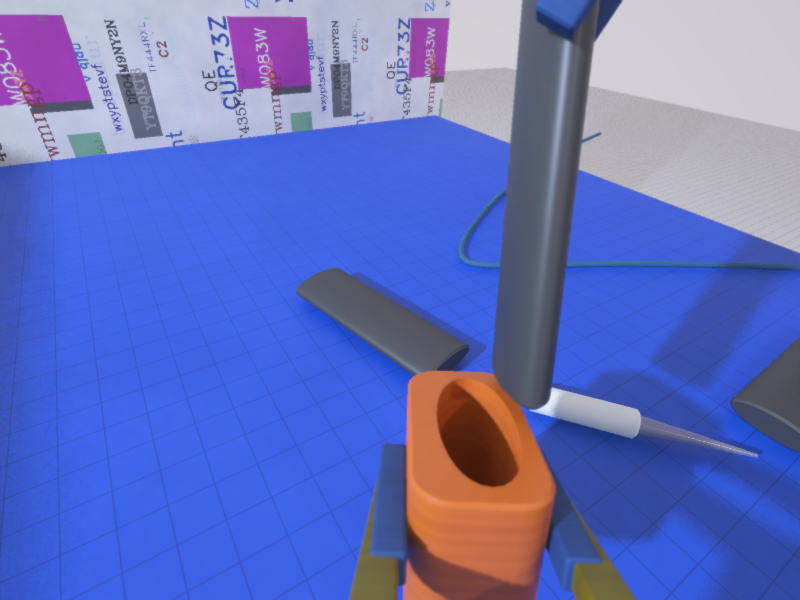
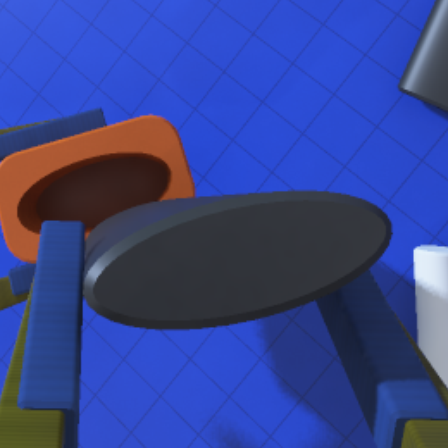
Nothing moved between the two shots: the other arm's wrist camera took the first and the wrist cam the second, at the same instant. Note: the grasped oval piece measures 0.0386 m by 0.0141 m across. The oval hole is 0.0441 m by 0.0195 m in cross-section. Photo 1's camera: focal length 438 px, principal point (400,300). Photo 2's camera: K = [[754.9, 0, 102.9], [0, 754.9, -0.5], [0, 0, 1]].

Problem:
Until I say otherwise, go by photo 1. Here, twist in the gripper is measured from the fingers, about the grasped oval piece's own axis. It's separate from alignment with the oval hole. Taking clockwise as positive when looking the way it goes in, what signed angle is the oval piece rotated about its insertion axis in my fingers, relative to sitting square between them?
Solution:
-14°

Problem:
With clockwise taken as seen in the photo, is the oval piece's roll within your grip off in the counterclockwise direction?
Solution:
Yes

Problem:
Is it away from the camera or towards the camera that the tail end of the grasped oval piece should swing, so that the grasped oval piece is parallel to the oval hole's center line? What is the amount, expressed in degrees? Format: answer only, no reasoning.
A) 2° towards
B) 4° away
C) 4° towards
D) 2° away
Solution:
C

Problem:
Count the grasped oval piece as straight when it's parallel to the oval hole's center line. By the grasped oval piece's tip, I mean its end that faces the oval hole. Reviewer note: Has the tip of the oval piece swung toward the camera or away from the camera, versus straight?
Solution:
The tip has swung 4° toward the camera.

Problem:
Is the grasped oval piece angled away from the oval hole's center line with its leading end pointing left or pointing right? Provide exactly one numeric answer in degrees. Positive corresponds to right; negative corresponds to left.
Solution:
1

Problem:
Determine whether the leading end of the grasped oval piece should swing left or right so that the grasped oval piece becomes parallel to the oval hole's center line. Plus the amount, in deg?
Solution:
Left, 1°

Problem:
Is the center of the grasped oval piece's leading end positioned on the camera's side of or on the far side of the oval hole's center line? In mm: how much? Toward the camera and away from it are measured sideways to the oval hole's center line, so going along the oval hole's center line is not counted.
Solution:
Far side, 16.7 mm

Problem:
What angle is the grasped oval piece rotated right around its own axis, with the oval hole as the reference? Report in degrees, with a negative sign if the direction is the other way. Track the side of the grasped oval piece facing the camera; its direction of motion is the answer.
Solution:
-4

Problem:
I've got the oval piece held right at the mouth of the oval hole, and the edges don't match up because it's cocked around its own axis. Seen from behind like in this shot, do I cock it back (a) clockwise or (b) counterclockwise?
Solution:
b
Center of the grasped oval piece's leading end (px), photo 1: (518,377)
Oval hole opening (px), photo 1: (476,422)
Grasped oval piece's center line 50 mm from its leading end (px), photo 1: (537,189)
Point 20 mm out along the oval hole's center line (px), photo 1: (483,349)
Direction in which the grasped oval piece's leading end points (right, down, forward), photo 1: [-0.03, 0.97, 0.25]
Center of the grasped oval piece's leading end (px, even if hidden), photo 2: (157,229)
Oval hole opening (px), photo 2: (94,193)
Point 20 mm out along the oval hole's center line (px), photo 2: (89,194)
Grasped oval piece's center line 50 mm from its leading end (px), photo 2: (179,237)
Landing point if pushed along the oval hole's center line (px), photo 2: (156,228)
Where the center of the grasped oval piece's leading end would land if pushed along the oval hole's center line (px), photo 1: (516,394)

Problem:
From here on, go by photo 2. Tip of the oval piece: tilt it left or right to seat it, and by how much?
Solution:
Right by 4°

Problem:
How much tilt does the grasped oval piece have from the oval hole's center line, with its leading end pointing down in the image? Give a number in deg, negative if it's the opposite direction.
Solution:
1

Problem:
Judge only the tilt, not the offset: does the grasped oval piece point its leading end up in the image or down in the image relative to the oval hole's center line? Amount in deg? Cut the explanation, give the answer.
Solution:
Down, 1°

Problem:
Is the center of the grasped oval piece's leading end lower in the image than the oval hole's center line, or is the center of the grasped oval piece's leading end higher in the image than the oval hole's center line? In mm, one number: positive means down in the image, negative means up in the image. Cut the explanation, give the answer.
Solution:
9.0

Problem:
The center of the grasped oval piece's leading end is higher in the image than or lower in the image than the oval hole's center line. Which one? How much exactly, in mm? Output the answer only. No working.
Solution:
Lower, 9.0 mm
